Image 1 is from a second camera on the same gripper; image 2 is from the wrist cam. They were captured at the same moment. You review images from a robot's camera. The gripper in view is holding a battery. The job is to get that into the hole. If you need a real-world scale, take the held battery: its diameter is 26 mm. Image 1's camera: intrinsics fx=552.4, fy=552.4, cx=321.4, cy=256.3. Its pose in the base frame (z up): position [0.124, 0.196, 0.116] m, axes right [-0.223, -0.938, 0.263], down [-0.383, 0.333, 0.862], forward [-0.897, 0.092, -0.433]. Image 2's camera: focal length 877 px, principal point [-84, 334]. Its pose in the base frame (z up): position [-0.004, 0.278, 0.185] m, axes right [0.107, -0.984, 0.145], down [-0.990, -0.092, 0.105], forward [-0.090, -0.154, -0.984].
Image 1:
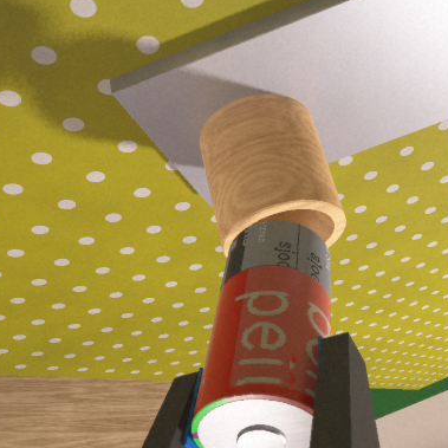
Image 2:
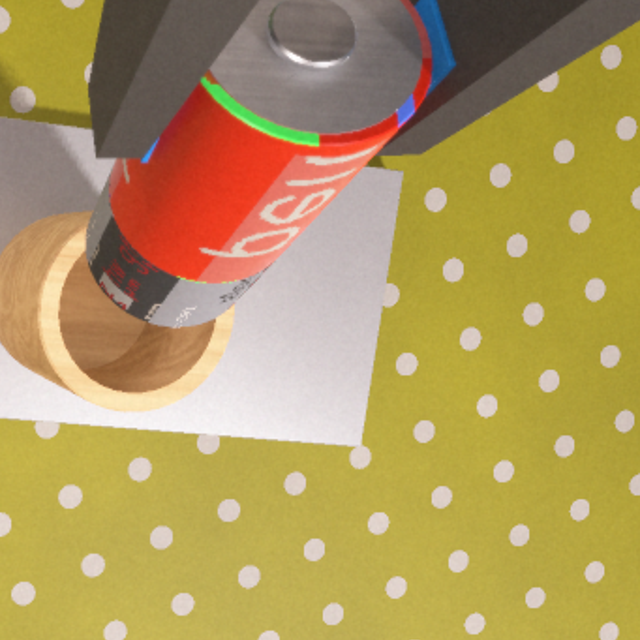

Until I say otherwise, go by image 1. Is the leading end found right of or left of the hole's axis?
Left
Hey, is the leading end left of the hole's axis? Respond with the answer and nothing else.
Yes
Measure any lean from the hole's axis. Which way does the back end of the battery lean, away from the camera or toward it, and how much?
Toward the camera, 25 degrees.
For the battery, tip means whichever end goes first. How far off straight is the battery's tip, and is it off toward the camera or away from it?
25°, away from the camera
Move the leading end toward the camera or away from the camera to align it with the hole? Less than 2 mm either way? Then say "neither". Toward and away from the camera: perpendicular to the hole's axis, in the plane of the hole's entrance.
Away
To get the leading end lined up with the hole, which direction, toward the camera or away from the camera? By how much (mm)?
9.9 mm away
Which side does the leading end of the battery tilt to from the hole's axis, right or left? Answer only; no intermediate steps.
Right
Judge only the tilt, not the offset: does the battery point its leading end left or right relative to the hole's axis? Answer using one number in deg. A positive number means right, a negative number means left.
+13
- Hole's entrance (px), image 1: [285, 238]
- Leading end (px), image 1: [279, 260]
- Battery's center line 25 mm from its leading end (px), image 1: [272, 335]
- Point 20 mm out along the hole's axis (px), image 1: [303, 302]
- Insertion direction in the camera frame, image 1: [-0.26, -0.86, 0.43]
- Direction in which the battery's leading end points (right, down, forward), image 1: [0.01, -0.65, 0.76]
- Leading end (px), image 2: [167, 250]
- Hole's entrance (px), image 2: [138, 311]
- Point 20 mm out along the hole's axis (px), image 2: [191, 321]
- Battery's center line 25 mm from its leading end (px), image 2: [223, 165]
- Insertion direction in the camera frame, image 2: [-0.14, -0.11, 0.98]
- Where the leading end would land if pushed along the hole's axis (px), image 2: [139, 250]
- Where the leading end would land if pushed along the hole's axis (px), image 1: [269, 223]
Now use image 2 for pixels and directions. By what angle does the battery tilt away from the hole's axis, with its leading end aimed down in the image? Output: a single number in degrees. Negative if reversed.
+26
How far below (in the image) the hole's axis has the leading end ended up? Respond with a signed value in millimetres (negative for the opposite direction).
-10.2
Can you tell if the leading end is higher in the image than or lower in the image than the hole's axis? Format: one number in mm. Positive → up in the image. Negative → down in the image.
+10.2
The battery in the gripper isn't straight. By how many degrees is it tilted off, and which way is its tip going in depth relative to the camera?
10°, tip away from the camera
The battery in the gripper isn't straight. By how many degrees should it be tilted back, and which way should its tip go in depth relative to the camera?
10°, tip toward the camera
